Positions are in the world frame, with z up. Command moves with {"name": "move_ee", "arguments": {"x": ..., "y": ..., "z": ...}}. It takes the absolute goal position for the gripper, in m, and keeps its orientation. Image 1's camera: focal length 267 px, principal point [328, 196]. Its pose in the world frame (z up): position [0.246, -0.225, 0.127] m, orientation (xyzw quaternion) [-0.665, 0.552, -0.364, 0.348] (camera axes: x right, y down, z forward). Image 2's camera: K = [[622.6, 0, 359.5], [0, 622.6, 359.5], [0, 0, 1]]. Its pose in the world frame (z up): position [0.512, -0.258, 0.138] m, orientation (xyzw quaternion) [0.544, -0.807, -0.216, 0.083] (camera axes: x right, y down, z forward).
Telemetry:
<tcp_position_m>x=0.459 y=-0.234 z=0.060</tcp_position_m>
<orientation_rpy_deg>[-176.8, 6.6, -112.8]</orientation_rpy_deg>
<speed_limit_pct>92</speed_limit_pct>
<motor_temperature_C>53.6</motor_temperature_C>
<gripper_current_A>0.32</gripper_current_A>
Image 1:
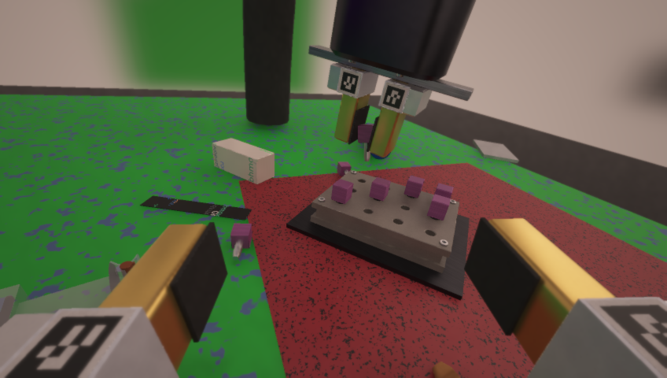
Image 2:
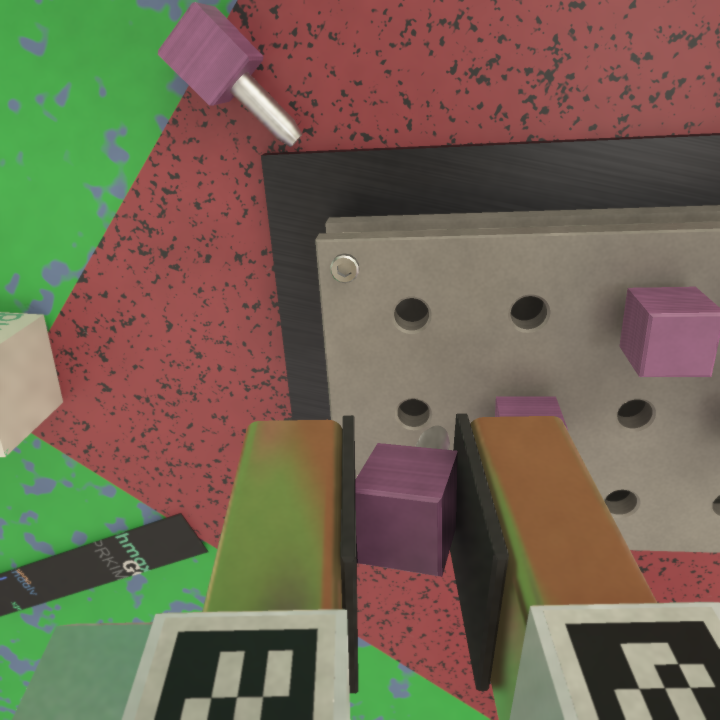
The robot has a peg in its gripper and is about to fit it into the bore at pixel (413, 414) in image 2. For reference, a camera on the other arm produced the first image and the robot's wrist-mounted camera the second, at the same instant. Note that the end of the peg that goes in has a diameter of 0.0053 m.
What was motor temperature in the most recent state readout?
53.6 C

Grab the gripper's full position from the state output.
x=0.459 y=-0.234 z=0.060
